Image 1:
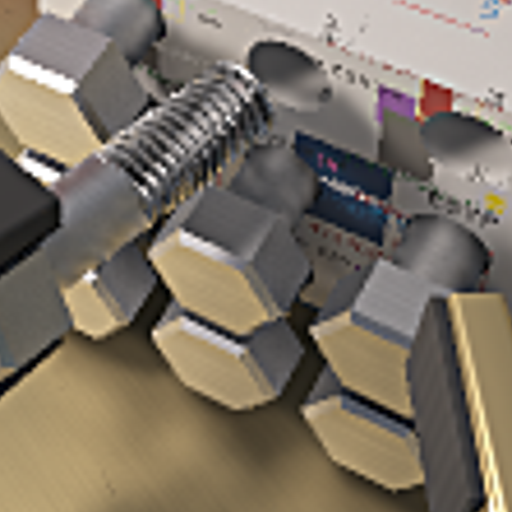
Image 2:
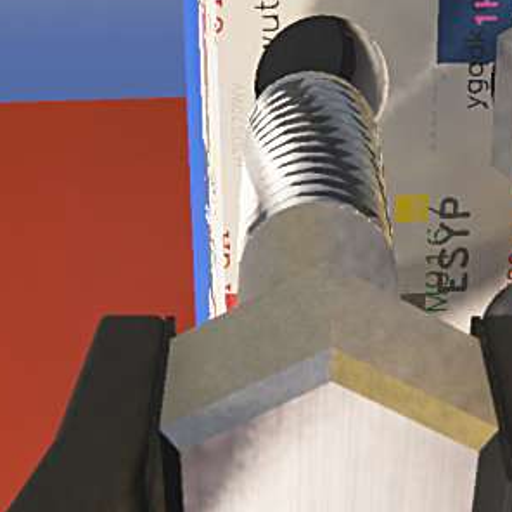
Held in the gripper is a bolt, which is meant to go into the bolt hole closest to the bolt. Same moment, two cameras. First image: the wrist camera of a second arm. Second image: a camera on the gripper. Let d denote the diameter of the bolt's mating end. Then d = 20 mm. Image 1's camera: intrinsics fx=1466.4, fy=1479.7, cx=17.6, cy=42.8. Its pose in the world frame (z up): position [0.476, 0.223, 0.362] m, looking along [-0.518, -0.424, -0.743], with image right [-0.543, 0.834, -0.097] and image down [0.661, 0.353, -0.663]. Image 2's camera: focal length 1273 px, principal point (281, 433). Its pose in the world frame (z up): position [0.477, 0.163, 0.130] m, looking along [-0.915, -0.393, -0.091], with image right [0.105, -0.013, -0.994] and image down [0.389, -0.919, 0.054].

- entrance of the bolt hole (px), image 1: (288, 75)
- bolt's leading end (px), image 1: (242, 97)
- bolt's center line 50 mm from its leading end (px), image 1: (82, 218)
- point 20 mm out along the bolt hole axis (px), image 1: (248, 136)
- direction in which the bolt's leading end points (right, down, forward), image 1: [0.74, -0.48, 0.47]
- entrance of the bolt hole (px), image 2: (321, 86)
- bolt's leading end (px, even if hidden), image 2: (310, 132)
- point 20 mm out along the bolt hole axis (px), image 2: (340, 105)
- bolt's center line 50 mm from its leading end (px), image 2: (318, 312)
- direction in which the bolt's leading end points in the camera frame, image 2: [0.00, -0.61, 0.79]
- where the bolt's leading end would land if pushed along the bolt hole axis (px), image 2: (300, 118)
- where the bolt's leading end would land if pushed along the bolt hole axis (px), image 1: (269, 58)
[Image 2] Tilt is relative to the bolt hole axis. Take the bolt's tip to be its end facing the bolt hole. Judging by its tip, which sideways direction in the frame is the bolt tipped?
Right
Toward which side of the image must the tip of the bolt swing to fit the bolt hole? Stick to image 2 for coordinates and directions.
Left
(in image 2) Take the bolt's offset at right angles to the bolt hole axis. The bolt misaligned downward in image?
Yes
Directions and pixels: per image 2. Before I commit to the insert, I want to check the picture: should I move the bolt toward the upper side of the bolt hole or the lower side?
Move it toward the upper side in the picture.
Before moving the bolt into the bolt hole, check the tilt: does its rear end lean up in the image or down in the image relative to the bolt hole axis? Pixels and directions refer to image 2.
down
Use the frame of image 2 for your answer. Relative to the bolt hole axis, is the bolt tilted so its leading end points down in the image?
no
